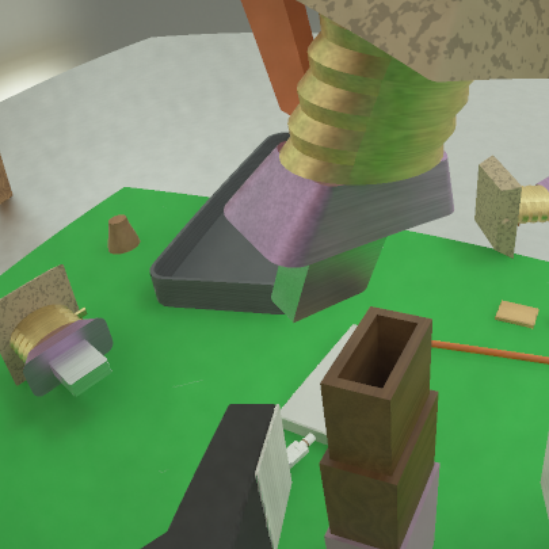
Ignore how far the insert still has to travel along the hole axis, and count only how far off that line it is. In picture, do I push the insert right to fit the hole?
Yes

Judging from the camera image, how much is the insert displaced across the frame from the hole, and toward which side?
12.4 mm toward the left

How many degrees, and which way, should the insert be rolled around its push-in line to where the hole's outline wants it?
23.8° counterclockwise.

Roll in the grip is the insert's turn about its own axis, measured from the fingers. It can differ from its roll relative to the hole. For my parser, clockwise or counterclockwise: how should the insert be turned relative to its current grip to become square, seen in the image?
counterclockwise

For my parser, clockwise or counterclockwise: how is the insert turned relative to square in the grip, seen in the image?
clockwise

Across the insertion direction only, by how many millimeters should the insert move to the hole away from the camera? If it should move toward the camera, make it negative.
-2.2 mm

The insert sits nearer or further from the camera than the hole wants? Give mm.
Further, 2.2 mm.

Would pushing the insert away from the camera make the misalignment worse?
Yes

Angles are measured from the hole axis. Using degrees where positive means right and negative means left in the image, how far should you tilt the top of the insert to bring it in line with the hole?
-17.6°

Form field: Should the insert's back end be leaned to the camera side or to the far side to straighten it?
The back end should be leaned 8.5° to the far side.

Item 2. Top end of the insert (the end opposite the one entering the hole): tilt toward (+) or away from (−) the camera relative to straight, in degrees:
8.5°

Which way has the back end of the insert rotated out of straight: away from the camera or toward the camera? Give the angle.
Toward the camera, 8.5°
